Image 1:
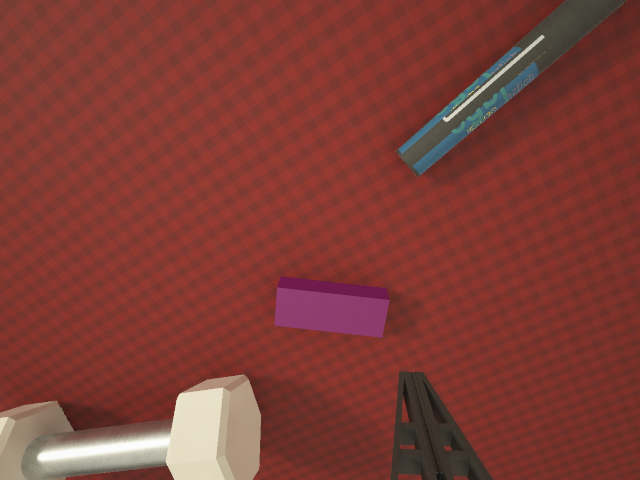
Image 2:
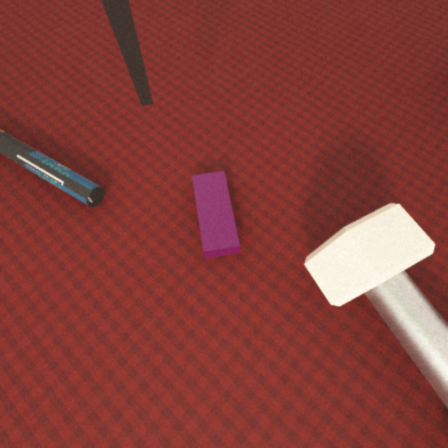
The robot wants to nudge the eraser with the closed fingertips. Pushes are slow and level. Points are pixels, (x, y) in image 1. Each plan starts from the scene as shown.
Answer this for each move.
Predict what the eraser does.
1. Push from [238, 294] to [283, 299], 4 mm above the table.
It slides along with almost no turn.
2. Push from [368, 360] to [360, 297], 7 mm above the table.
It slides, and turns counterclockwise by about 35° (seen from above).
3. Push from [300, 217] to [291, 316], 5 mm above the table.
It slides, and turns counterclockwise by about 35° (seen from above).
